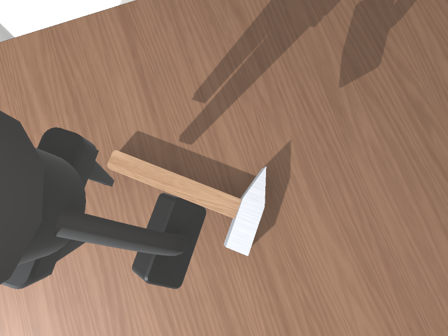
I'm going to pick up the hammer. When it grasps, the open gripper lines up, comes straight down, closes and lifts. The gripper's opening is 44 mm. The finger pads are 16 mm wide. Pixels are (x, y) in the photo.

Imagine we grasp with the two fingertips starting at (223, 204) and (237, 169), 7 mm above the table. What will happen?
A finger hits the hammer on the way in.
